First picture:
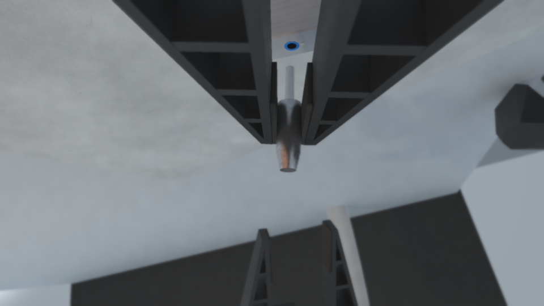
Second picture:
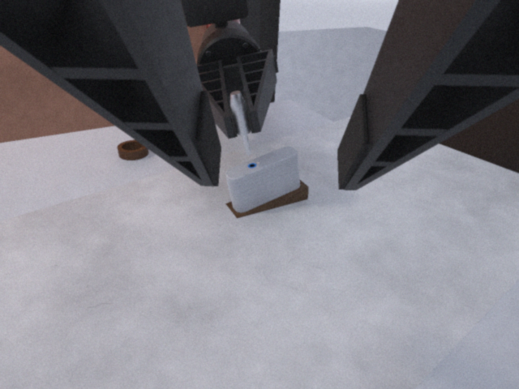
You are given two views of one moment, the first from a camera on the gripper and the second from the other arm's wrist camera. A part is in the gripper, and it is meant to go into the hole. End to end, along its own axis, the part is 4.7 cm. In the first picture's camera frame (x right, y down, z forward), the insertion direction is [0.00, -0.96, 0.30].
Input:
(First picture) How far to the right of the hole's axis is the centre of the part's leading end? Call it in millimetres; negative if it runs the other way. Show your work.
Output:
Tip at (290, 67), hole at (291, 45)
Gap along the axis ≈ 10.3 mm
Pushed straight in, it lands at (289, 46)
Its miss has a component of 1.9 px to the left
Scale that way ≈ 2.25 px/mm
Offset = 1.9 / 2.25 = 0.8 mm
Answer: -0.8

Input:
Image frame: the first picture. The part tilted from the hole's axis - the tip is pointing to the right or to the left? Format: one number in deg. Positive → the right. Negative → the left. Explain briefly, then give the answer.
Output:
Tip at (290, 67)
30 mm back along its center line: (288, 130)
If it were straight, that would be at (291, 131)
The difference has a component of 2.4 px to the left
At about 2.46 px/mm, that's 2.4 / 2.46 = 1.0 mm
Its tail end leans asin(1.0 / 30) = 2° that way, so its tip points to the right
Answer: 2
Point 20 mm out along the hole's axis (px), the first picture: (292, 86)
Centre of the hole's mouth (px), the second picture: (252, 165)
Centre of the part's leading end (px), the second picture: (249, 154)
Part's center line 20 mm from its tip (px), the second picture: (243, 129)
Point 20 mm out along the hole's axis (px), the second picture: (247, 142)
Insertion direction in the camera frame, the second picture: [0.14, 0.79, 0.60]
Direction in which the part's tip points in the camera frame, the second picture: [0.17, 0.80, 0.58]
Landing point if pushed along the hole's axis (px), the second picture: (251, 166)
